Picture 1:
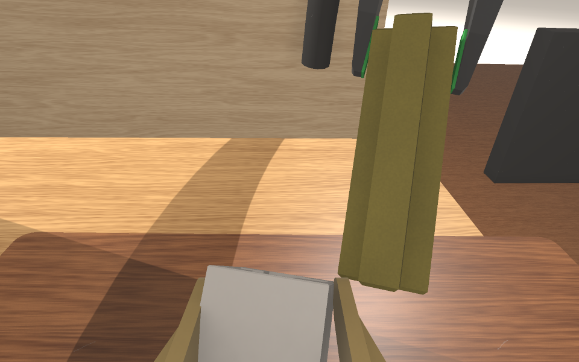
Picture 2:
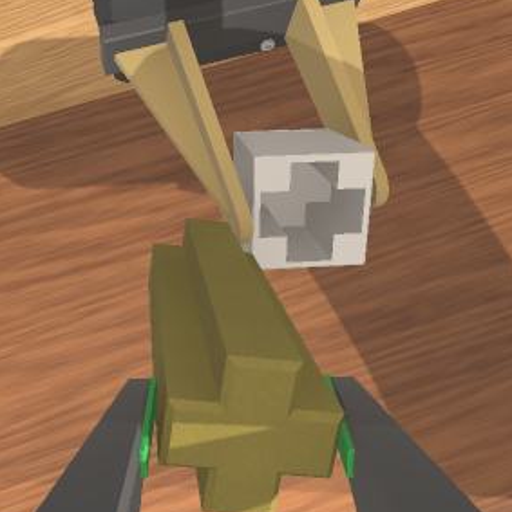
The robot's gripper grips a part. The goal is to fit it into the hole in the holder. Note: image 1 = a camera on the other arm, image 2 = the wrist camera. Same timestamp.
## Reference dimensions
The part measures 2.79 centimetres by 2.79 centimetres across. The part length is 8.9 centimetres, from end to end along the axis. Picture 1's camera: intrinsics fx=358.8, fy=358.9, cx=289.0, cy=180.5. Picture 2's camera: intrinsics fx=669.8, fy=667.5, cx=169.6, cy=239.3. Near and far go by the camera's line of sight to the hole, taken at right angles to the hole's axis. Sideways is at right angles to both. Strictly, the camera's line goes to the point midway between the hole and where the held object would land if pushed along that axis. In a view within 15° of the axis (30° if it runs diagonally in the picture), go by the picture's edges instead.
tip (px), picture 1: (381, 284)
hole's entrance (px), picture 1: (279, 274)
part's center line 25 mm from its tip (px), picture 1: (391, 209)
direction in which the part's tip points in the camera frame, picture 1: [-0.16, 0.98, -0.12]
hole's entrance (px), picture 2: (312, 213)
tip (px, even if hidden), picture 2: (199, 266)
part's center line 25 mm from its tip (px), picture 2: (209, 298)
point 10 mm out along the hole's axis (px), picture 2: (322, 225)
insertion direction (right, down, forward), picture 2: [-0.09, -0.36, 0.93]
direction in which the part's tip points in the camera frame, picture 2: [-0.05, -0.27, 0.96]
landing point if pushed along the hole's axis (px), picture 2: (199, 264)
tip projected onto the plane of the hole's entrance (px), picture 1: (381, 289)

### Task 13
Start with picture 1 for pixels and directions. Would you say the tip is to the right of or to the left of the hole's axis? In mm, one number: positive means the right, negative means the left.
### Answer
32.6

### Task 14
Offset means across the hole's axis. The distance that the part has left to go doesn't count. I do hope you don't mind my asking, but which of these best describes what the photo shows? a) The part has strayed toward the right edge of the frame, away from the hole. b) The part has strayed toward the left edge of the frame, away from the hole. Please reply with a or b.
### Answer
a

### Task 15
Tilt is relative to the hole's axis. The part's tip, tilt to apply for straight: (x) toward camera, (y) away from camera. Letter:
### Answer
x

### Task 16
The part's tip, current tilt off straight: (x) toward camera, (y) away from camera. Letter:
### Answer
y

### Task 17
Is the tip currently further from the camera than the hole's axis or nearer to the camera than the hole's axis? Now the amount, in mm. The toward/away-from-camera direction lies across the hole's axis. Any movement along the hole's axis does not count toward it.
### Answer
12.1 mm further

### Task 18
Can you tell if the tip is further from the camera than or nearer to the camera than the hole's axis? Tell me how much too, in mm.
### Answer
12.1 mm further

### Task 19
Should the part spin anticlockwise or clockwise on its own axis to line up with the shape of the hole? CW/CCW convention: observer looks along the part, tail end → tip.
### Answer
anticlockwise

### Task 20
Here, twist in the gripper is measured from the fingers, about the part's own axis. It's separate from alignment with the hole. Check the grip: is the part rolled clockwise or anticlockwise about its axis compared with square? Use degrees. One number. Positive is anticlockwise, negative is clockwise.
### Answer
-10

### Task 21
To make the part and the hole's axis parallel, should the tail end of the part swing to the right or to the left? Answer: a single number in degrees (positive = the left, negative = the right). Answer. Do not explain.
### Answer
2

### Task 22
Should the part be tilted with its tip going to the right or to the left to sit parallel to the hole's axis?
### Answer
right

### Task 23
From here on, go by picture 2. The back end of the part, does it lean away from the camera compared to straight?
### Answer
No

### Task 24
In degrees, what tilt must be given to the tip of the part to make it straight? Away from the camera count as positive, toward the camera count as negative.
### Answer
-6°
